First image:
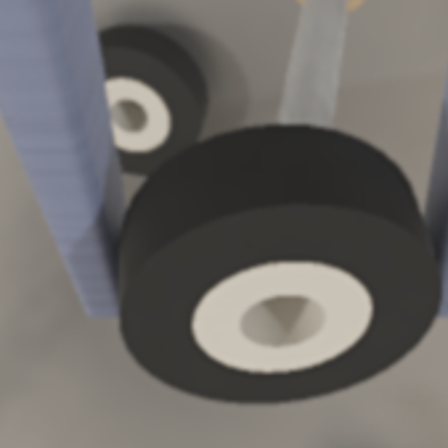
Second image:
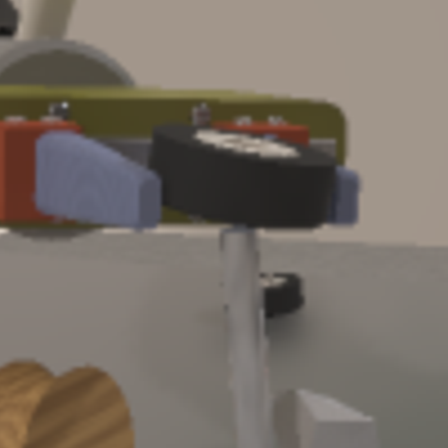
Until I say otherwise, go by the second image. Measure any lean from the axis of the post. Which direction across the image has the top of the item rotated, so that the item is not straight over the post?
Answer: Right

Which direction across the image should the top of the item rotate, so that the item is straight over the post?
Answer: Left

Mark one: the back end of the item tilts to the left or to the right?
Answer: right

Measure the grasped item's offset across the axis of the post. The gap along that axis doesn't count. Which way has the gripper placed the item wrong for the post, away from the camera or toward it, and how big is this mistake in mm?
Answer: Toward the camera, 5 mm.

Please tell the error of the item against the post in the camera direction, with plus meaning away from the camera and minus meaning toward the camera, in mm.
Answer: -5 mm

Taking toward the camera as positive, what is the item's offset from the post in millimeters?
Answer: 5 mm
